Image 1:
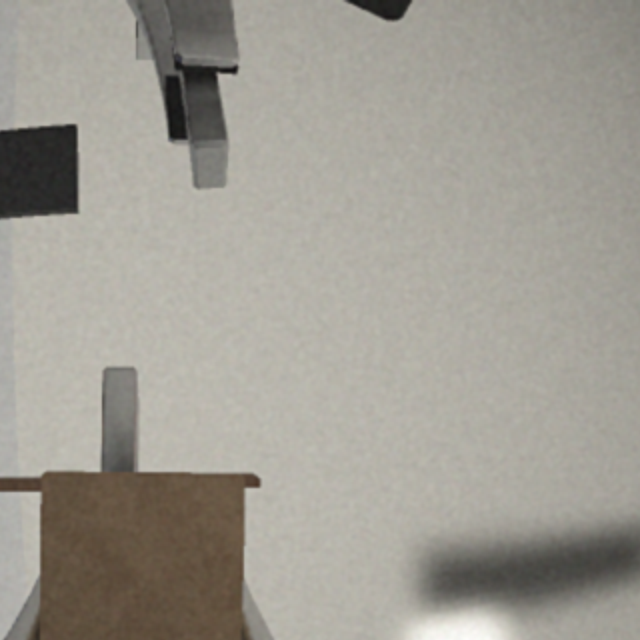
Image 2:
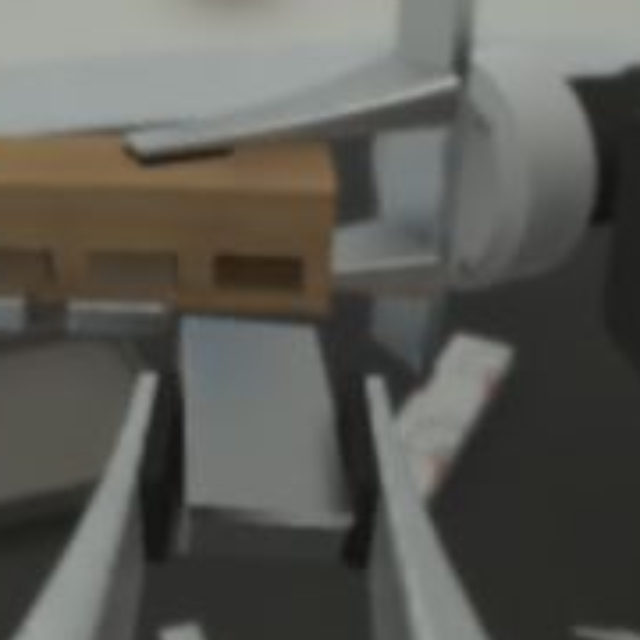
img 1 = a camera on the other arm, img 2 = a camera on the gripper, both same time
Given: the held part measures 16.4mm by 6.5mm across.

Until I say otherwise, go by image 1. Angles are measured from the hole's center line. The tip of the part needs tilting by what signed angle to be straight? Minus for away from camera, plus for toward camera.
+5°
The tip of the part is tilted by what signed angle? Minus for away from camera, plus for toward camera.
-5°
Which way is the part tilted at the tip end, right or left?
Right
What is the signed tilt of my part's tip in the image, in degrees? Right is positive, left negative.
2°
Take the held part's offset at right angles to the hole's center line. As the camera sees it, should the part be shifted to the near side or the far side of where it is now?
the near side
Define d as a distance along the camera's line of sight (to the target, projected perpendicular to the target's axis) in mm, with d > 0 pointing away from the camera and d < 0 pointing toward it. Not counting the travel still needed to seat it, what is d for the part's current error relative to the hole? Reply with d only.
2.6
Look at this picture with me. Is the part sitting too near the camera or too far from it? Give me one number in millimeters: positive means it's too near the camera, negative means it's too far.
-2.6 mm
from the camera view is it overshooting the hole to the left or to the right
to the right
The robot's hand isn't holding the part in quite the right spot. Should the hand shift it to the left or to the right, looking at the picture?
It should shift it to the left.
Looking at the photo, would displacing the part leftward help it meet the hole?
Yes
